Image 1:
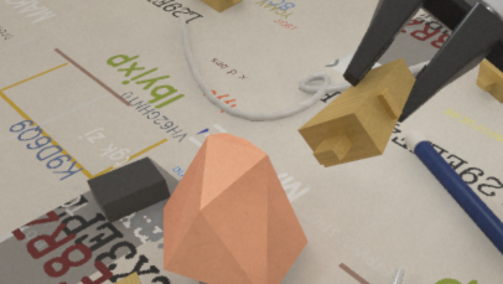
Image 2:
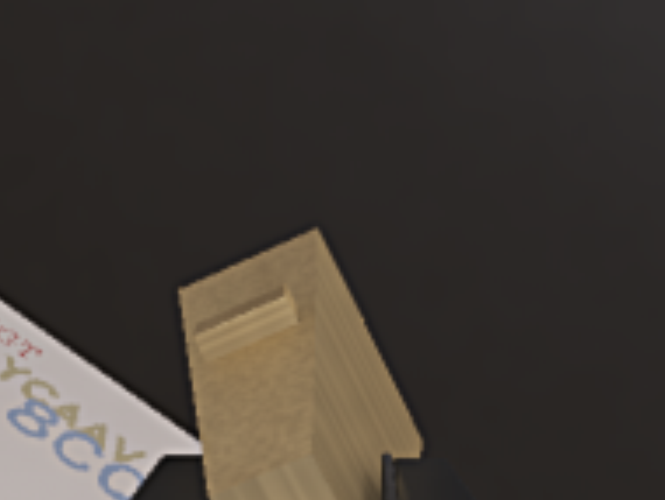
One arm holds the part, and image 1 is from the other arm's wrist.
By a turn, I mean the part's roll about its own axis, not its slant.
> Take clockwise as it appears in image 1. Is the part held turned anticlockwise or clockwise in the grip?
Clockwise

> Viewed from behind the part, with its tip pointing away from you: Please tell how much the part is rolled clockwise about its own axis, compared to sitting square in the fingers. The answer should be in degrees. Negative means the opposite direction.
-26

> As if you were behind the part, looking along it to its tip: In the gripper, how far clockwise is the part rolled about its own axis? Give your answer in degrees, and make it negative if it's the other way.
-26

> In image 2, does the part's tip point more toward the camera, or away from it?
Away

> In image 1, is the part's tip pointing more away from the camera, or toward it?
Toward
